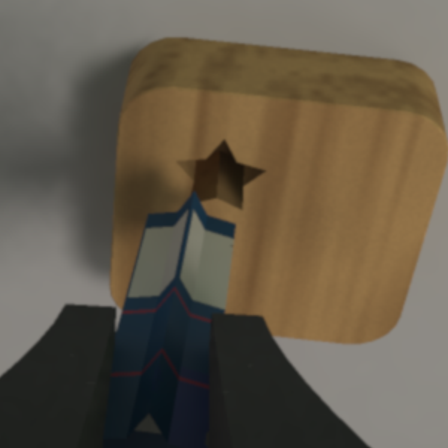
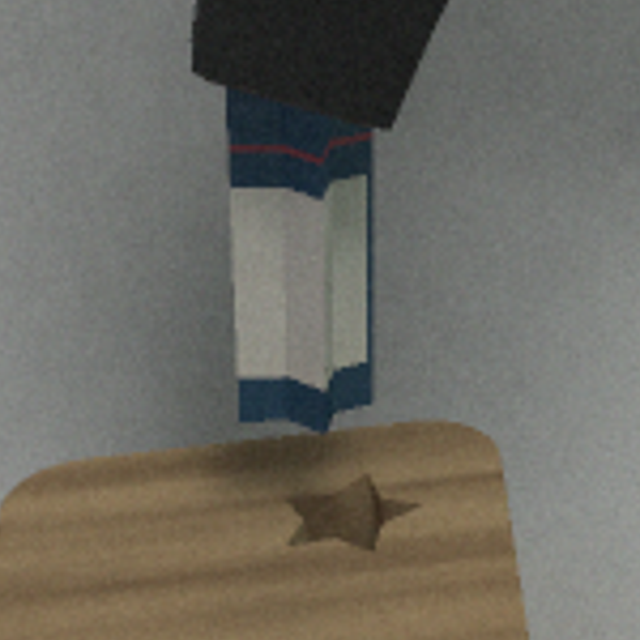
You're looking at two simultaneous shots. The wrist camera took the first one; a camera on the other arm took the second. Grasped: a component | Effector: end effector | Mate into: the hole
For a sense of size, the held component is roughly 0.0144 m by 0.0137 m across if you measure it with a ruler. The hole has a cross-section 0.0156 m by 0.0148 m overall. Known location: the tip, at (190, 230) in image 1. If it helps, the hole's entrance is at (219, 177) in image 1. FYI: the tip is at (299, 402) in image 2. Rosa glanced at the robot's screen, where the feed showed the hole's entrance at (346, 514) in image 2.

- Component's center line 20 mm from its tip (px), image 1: (177, 300)
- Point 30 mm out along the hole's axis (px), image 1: (211, 299)
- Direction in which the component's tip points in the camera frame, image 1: [0.12, -0.50, 0.86]
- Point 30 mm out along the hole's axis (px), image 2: (298, 246)
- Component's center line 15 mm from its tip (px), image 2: (296, 261)
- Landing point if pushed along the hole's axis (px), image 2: (317, 498)
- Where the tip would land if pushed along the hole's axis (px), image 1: (194, 188)

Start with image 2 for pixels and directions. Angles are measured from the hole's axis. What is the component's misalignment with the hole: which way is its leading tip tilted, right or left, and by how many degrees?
Left, 8.6 degrees

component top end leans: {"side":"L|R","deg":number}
{"side":"R","deg":8.6}

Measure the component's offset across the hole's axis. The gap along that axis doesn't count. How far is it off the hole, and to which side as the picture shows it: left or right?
2.7 mm to the left

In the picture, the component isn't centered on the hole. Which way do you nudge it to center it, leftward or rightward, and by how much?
Rightward, 2.7 mm

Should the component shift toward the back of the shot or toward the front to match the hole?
Toward the front

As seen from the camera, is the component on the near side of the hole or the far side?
far

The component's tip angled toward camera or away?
toward

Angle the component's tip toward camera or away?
away

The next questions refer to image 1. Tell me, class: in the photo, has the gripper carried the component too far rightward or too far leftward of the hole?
It has carried it too far leftward.

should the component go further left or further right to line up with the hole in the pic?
further right
